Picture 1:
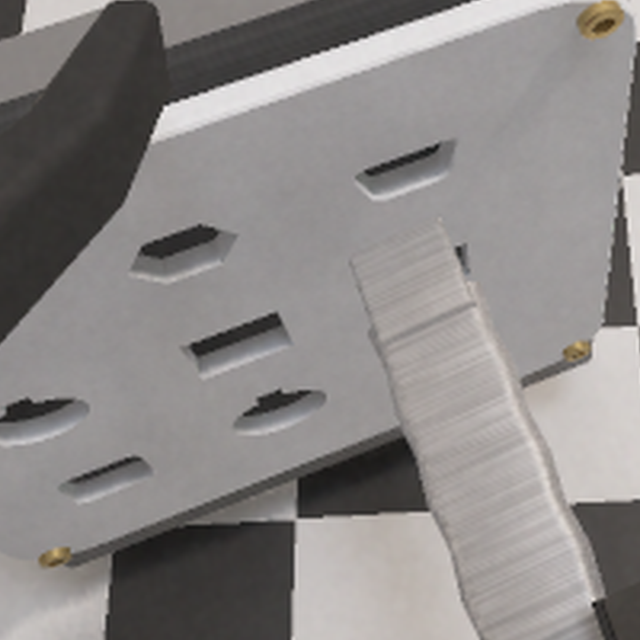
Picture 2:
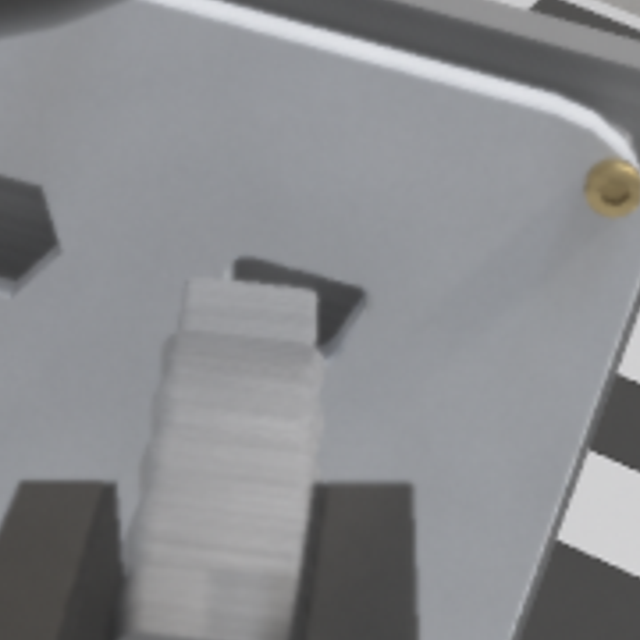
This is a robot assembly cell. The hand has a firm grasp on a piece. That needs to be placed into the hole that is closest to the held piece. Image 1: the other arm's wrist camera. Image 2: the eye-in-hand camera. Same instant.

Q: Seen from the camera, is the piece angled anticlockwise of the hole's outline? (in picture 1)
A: Yes
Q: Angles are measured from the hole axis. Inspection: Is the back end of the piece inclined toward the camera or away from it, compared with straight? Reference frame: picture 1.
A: The back end is inclined 3.5° toward the camera.
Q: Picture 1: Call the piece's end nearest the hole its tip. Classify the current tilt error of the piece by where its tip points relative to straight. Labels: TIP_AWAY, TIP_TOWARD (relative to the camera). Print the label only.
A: TIP_AWAY
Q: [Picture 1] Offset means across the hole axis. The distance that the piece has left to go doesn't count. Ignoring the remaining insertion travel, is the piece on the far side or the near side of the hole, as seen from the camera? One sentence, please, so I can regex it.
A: It is on the near side.
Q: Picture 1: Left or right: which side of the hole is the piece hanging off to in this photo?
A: left
